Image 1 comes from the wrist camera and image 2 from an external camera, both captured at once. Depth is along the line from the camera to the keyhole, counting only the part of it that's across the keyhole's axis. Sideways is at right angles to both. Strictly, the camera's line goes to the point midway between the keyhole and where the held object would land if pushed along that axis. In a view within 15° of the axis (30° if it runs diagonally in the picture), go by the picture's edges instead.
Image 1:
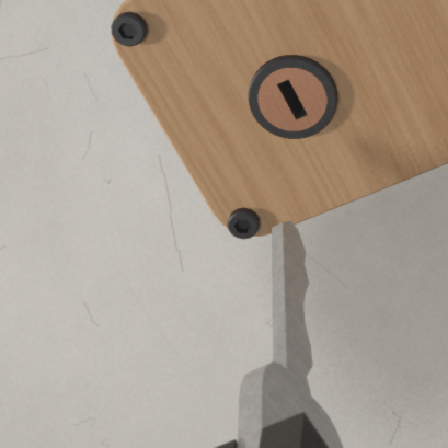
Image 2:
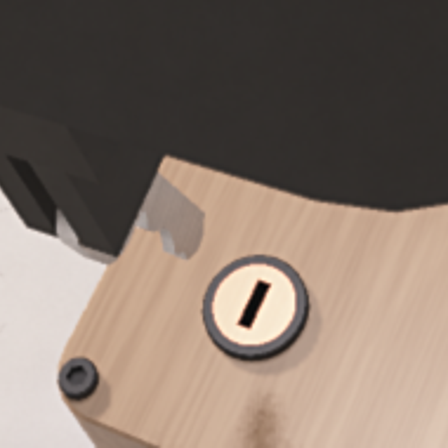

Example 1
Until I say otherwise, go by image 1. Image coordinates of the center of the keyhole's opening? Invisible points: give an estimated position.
(292, 99)
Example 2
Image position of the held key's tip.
(289, 227)
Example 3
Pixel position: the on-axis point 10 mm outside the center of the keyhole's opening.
(286, 121)
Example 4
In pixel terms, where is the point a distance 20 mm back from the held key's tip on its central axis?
(293, 331)
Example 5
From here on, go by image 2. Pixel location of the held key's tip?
(195, 240)
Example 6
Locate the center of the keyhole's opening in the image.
(254, 304)
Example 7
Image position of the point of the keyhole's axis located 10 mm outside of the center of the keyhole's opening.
(242, 278)
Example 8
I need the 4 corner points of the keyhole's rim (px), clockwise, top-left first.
(257, 278), (272, 284), (250, 330), (236, 324)
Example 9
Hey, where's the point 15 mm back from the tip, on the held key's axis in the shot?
(167, 217)
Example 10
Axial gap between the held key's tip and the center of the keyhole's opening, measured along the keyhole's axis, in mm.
37 mm
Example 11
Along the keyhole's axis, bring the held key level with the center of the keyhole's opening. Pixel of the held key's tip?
(244, 341)
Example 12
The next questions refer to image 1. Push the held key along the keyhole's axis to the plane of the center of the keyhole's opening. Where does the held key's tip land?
(311, 124)
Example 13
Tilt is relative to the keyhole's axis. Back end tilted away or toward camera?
away
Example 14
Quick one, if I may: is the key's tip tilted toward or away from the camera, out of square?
Toward
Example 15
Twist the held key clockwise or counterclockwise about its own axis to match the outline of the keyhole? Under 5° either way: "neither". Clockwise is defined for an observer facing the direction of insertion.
neither
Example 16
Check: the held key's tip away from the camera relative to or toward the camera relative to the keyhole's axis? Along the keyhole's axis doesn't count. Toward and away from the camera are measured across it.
Away
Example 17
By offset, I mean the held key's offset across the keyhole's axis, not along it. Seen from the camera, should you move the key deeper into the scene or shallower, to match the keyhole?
Shallower
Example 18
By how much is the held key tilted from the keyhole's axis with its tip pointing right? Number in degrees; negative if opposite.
-10
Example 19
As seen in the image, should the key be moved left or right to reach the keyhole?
Left
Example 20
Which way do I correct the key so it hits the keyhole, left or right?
left
